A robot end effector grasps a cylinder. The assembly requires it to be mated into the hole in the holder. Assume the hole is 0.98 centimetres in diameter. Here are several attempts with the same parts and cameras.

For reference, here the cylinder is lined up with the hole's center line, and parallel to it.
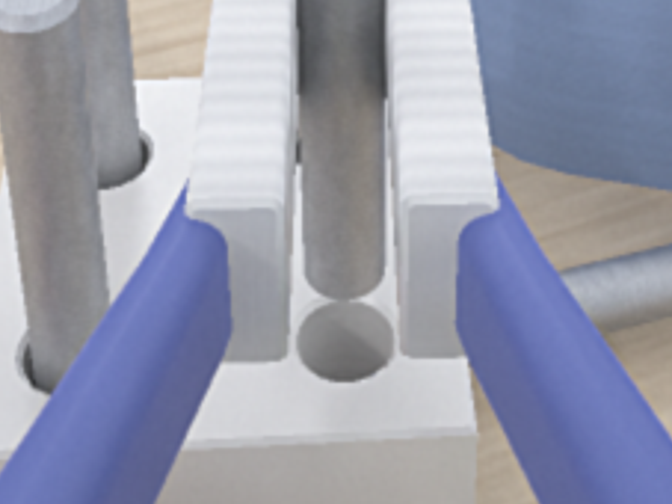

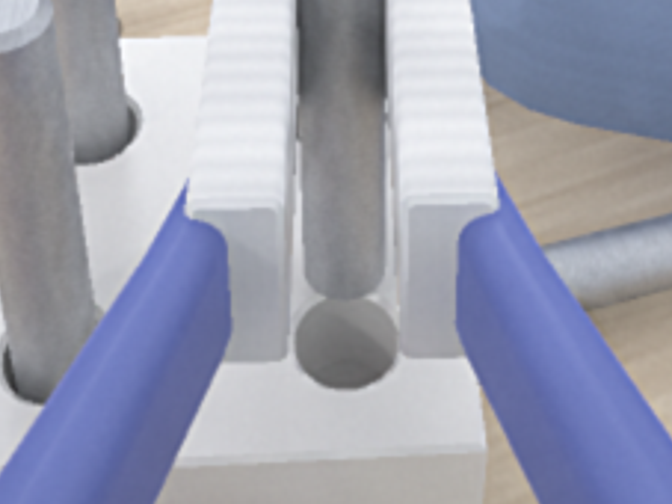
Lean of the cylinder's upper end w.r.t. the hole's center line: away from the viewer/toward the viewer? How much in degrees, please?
6.3° away

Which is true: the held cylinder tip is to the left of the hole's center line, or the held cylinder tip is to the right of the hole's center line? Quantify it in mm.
0 mm

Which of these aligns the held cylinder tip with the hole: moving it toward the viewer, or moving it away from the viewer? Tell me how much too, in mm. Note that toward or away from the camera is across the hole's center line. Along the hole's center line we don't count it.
6 mm toward

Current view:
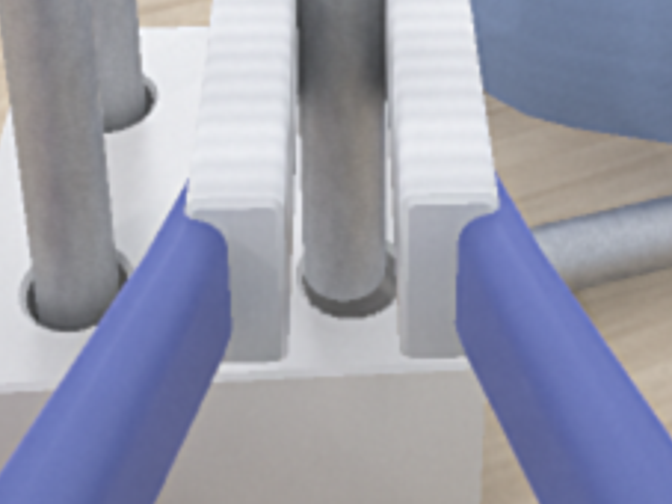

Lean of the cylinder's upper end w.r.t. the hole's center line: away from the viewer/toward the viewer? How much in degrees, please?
0.0°

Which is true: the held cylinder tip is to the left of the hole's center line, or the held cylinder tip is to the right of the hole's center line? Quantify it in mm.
1 mm left

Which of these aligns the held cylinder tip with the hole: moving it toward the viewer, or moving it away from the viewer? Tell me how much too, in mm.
1 mm away

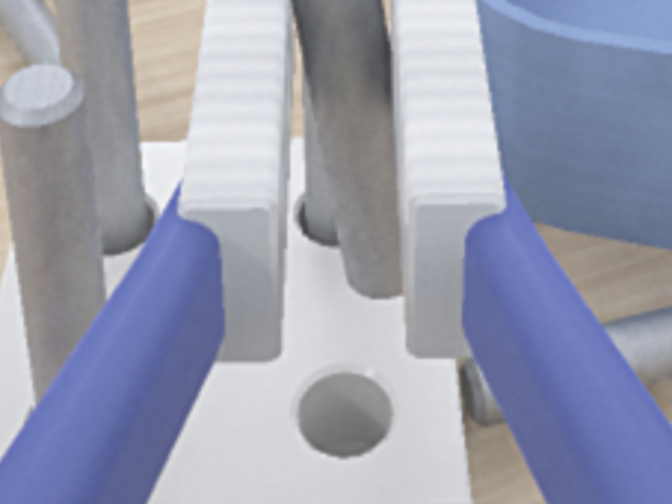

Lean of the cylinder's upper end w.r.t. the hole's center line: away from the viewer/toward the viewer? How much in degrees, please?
0.6° away

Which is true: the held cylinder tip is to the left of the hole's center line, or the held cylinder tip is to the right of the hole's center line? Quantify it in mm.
4 mm right

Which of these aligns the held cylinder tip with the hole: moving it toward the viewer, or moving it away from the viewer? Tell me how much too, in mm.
0 mm

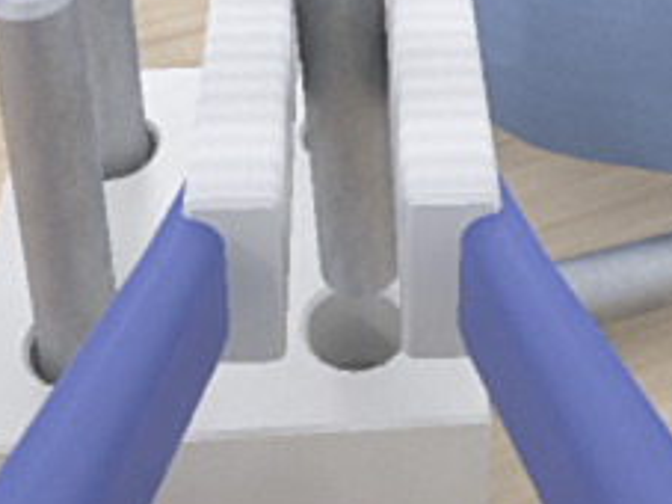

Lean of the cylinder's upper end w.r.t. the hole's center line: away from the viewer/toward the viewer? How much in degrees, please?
0.5° toward

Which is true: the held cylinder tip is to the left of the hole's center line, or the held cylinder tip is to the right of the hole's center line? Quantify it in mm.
1 mm right

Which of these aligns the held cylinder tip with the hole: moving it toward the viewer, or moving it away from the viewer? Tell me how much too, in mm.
1 mm toward

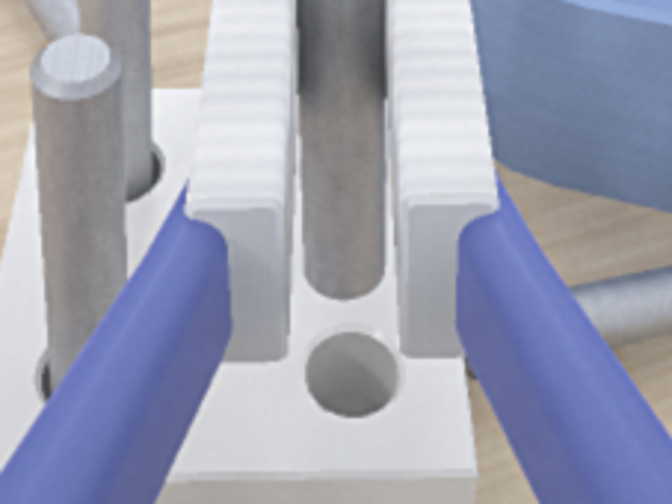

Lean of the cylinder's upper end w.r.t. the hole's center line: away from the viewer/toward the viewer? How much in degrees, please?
3.9° away

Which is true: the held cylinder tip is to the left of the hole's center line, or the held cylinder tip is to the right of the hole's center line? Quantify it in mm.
2 mm left

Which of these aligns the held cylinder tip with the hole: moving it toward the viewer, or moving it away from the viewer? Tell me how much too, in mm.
2 mm away

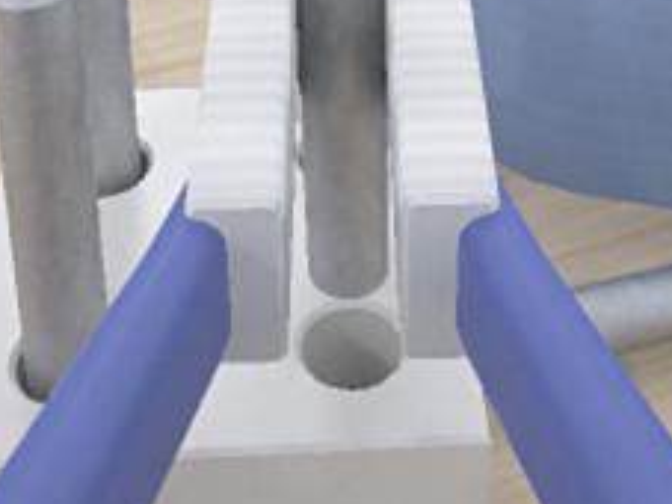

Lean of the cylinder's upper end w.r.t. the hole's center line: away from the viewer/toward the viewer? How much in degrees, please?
3.0° toward

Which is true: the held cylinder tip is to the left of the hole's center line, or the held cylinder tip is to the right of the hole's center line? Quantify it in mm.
0 mm

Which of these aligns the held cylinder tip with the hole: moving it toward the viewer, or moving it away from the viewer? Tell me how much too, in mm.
4 mm toward

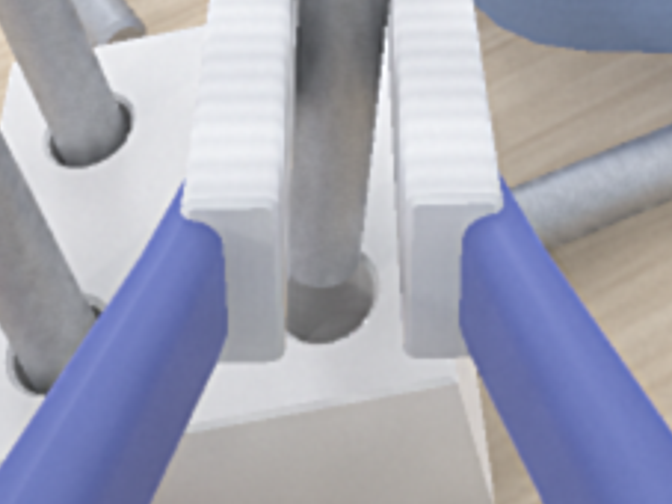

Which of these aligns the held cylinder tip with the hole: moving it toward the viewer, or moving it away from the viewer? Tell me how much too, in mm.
2 mm toward
